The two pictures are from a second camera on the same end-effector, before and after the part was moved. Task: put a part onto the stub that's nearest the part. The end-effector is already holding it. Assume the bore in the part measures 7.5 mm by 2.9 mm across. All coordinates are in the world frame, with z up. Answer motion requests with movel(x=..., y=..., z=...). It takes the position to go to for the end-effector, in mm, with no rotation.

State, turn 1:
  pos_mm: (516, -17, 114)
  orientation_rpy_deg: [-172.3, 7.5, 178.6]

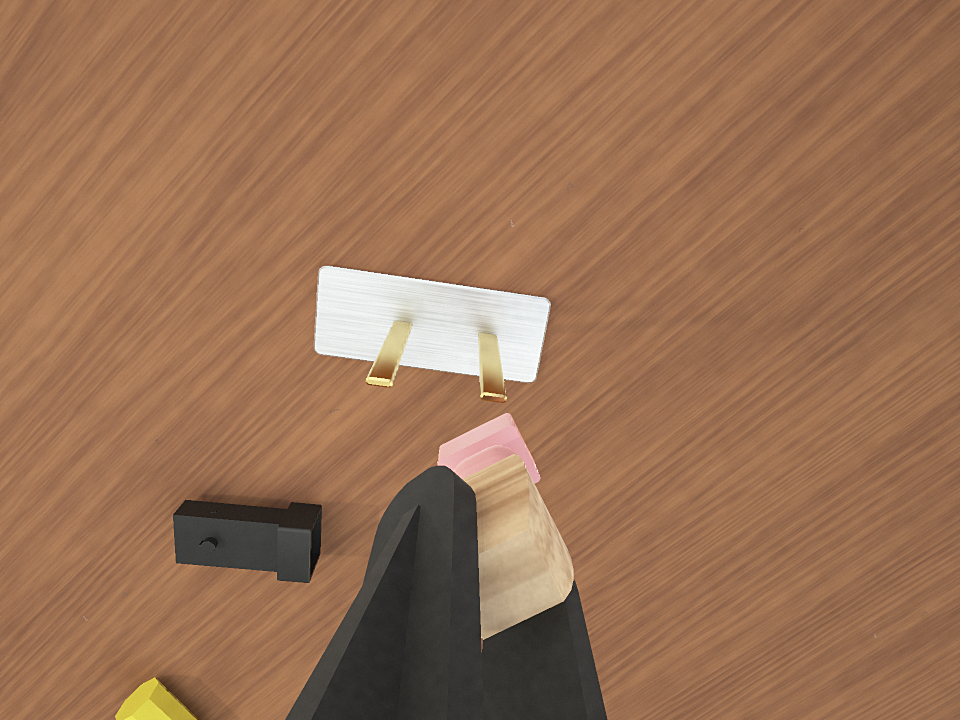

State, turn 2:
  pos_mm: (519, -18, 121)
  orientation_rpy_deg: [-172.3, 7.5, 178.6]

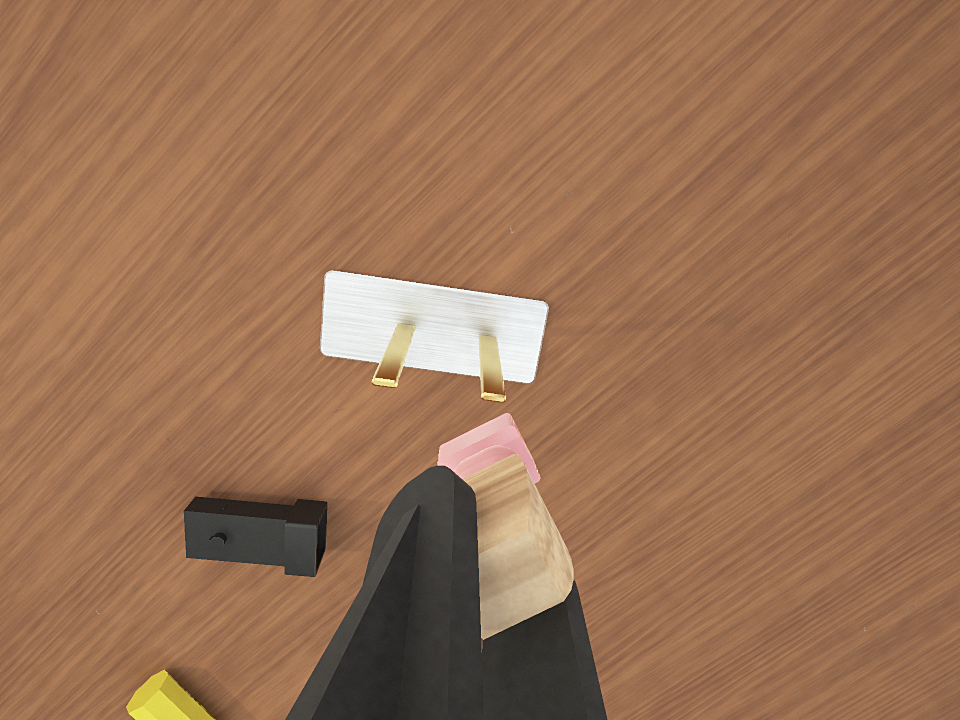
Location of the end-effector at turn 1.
(516, -17, 114)
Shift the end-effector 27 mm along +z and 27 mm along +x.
movel(x=546, y=-18, z=148)
